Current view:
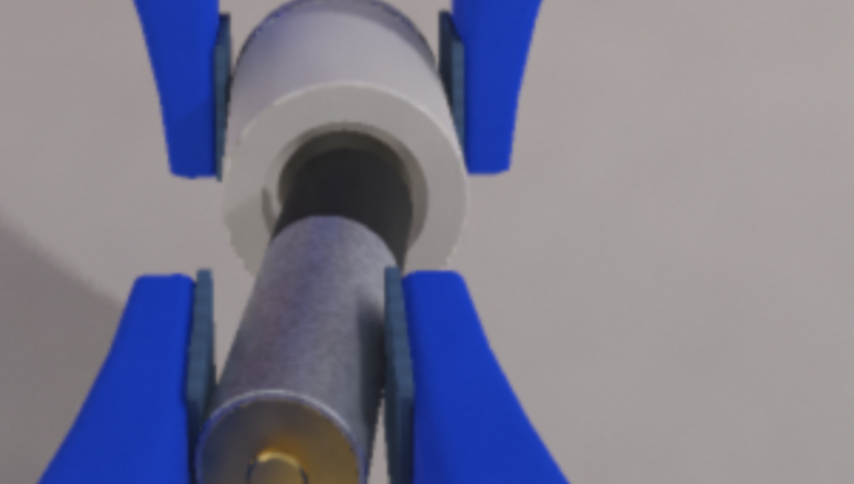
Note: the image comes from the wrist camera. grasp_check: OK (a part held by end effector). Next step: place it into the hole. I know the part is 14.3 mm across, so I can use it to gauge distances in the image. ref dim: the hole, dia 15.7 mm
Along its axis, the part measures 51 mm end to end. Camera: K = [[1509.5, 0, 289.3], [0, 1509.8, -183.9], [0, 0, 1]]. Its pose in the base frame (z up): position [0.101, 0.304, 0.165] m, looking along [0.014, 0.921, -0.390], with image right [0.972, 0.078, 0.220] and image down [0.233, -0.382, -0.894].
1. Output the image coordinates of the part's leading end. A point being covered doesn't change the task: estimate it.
(349, 206)
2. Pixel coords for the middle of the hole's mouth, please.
(345, 200)
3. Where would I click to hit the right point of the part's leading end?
(412, 205)
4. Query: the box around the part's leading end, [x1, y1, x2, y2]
[287, 147, 412, 265]
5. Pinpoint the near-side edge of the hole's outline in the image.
(339, 136)
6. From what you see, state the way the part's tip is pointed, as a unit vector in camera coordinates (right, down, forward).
[0.15, -0.18, 0.97]
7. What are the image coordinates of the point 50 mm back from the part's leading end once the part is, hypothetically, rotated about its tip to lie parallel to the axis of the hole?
(374, 478)
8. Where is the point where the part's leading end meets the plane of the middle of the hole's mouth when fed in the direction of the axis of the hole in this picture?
(349, 200)
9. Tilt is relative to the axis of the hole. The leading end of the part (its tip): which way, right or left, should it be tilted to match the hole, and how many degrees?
Left, 9°
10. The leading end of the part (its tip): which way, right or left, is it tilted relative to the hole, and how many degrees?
Right, 9°
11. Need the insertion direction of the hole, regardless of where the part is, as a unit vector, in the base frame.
[-0.03, 0.97, -0.22]
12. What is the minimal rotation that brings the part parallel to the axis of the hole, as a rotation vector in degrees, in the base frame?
[-2, 2, 8]
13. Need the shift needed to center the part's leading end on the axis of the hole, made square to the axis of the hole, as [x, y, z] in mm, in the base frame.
[-0.5, 0.0, -0.1]
